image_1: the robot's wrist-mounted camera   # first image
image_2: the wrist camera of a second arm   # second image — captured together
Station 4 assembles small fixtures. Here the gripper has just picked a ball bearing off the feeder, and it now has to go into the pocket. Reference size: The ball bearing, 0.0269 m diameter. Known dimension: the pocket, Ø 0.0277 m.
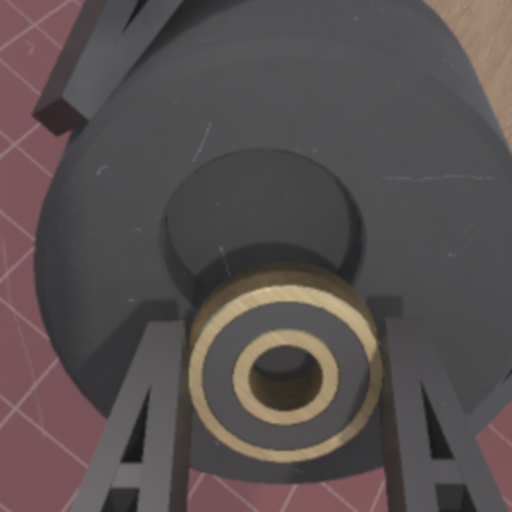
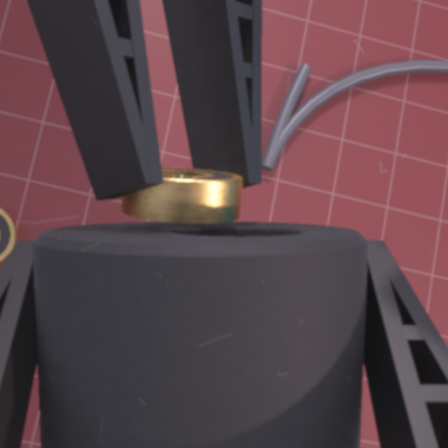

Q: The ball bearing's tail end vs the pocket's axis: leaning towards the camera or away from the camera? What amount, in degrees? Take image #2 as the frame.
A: 6° towards
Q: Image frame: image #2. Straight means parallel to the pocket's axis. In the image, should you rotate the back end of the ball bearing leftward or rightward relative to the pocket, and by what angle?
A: Leftward, 4°
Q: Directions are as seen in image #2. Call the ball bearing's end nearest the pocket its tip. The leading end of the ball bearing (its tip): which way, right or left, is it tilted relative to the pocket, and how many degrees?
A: Left, 4°
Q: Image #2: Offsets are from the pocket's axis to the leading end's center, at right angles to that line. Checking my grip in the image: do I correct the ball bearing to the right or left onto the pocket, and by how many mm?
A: Right, 12 mm
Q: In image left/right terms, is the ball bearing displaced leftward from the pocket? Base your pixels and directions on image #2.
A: Yes
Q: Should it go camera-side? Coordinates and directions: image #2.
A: Yes.
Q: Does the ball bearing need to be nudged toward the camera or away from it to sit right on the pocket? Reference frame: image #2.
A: Toward it
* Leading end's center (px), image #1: (283, 349)
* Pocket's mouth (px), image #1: (262, 247)
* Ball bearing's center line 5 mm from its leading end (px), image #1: (284, 365)
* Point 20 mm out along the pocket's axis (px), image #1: (260, 322)
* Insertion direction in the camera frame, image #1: [0.01, -0.57, 0.82]
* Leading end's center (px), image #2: (180, 213)
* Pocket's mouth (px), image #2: (236, 231)
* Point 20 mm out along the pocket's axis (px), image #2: (237, 136)
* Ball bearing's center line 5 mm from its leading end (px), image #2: (182, 191)
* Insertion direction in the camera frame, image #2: [0.00, 0.99, 0.15]
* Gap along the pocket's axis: 4 mm
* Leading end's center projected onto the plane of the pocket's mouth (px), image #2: (180, 228)
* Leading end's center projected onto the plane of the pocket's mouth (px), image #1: (283, 336)
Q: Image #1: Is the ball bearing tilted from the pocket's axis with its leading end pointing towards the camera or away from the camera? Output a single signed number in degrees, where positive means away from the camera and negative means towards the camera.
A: 7
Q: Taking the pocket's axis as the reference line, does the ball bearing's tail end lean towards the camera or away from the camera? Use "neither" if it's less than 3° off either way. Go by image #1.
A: Towards
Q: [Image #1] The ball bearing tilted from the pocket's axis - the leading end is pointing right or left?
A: Left
